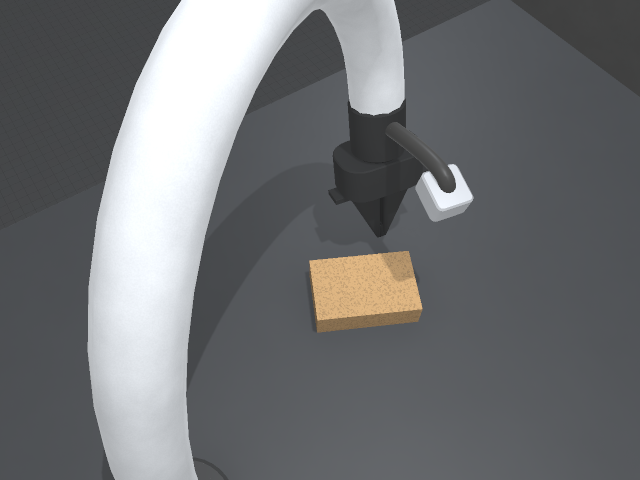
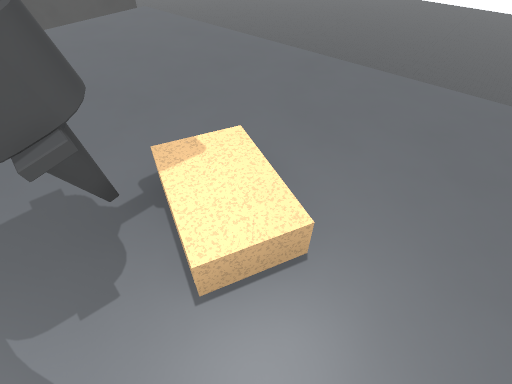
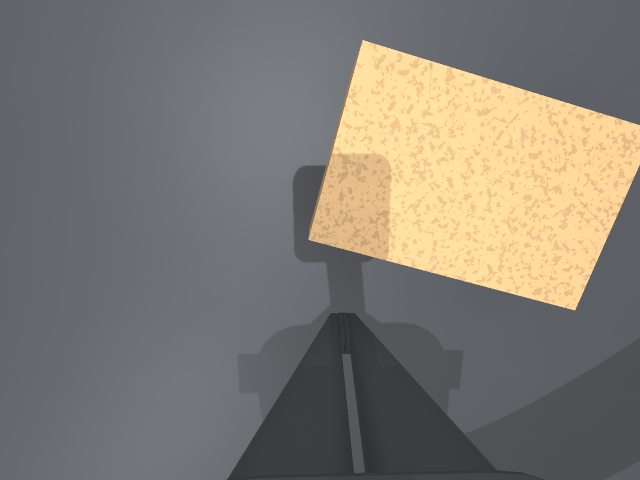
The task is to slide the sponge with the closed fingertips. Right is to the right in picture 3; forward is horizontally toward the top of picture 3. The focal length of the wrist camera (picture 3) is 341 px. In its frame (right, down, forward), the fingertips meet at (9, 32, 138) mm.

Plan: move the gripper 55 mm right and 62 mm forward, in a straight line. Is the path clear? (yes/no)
no

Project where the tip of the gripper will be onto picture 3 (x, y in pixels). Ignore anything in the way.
(491, 161)

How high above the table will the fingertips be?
15 mm
